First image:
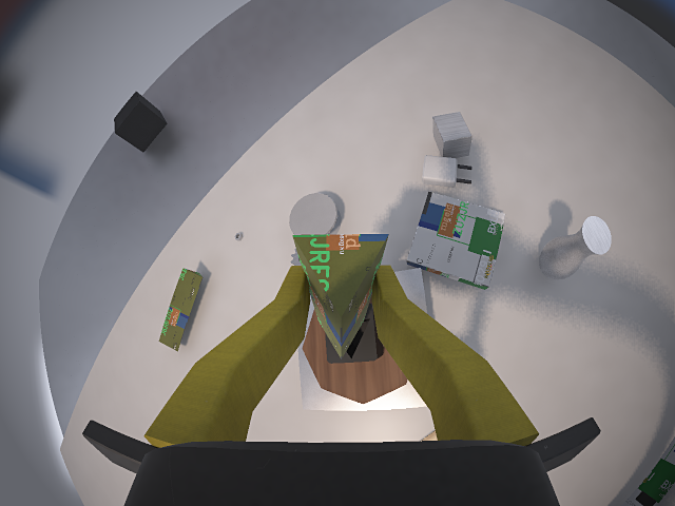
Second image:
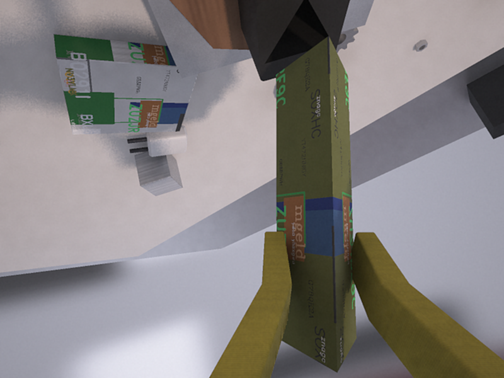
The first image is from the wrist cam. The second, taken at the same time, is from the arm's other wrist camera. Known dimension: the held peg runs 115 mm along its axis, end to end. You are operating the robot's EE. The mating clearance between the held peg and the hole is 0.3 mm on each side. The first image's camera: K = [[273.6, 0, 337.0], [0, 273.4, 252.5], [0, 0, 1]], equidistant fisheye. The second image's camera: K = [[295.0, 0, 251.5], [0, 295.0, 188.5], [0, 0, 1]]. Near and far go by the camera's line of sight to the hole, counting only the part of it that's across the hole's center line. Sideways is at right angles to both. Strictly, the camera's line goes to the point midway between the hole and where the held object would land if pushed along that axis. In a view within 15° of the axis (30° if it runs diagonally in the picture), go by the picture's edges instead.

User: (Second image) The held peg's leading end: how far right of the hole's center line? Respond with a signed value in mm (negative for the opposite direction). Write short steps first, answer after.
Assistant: Tip at (316, 64), hole at (301, 37)
Gap along the axis ≈ 15.1 mm
Pushed straight in, it lands at (304, 37)
Its miss has a component of 3.2 px right
Scale that way ≈ 2.43 px/mm
Offset = 3.2 / 2.43 = 1.3 mm
=> 1.3
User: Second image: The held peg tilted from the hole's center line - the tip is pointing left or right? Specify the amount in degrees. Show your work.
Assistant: Tip at (316, 64)
50 mm back along its center line: (319, 179)
If it were straight, that would be at (364, 167)
The difference has a component of 46.7 px left
At about 2.65 px/mm, that's 46.7 / 2.65 = 17.6 mm
Its back end leans asin(17.6 / 50) = 21° that way, so its tip points right
=> right, 21 degrees
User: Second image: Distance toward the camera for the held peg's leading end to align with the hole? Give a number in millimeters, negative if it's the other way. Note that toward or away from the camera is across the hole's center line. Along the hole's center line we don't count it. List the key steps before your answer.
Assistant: The second image: tip at (316, 64), hole at (301, 37)
The first image: tip at (341, 333), hole at (349, 333)
Let g be the gap along the axis, d the offset away from the second image's camera, and s the offset to the right in the second image
s ≈ 1.3 mm
In the second image it looks 12.6 mm out along the axis: 0.77 g + 0.64 d = 12.6
In the first image it looks -0.9 mm across the axis (down is positive): -0.91 d + 0.42 s = -0.9
Solving: g = 15.0 mm, d = 1.6 mm
=> 1.6
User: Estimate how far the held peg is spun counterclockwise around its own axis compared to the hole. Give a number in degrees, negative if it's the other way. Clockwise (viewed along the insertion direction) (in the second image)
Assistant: -3
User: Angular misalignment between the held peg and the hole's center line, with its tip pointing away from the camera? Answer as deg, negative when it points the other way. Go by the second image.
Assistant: -4
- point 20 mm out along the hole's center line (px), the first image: (341, 334)
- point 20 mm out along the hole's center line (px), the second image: (317, 72)
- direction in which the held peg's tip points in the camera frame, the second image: [0.01, -0.99, 0.12]
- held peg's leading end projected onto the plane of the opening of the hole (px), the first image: (347, 332)
